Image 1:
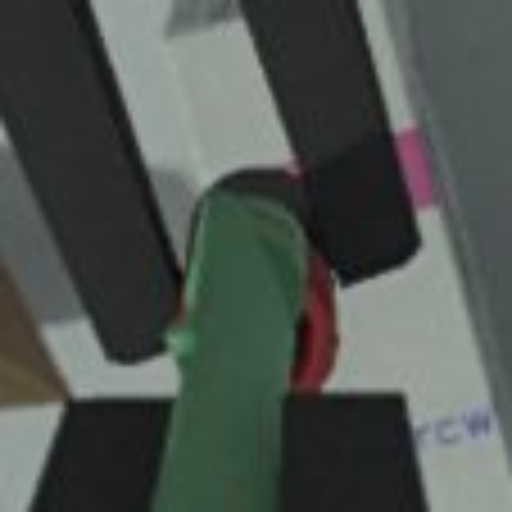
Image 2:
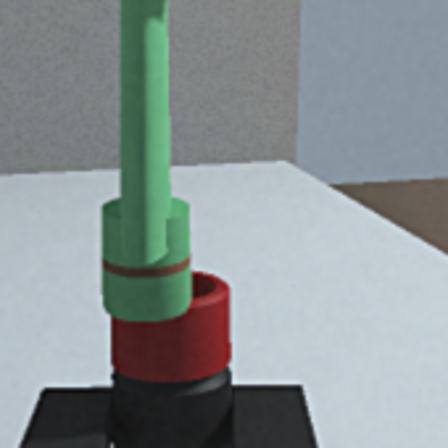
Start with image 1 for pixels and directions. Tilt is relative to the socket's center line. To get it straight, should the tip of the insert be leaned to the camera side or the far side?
Lean it 2.2° to the camera side.
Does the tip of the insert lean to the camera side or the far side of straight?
It leans to the far side, by 2.2°.
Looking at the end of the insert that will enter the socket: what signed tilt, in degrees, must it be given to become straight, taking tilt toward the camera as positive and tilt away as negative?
2.2°
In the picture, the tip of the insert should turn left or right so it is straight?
left
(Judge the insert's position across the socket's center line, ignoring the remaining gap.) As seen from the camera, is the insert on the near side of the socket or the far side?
near
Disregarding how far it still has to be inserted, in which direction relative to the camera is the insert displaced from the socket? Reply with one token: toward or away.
toward
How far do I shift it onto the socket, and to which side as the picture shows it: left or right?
0.7 mm to the right
